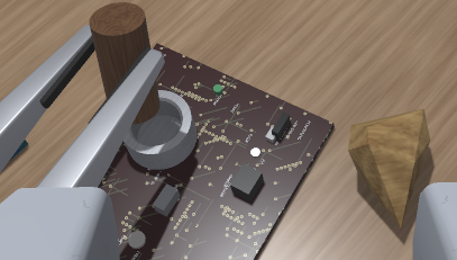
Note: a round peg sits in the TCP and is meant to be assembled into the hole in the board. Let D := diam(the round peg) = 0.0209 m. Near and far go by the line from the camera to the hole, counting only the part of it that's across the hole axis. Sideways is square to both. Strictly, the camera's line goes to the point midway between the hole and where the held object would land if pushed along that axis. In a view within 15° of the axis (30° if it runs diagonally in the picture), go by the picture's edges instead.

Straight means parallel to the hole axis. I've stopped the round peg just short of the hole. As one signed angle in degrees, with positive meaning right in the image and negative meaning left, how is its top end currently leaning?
9°
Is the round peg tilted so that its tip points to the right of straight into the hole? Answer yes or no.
no
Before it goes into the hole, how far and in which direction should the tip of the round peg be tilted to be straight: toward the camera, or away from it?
14° away from the camera
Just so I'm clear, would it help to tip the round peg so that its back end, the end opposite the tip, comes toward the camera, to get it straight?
Yes
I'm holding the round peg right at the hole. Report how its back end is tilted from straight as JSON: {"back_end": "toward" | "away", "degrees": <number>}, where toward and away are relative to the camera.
{"back_end": "away", "degrees": 14}
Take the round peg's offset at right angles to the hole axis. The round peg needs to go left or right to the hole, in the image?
Right
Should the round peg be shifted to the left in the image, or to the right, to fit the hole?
It should be shifted to the right.
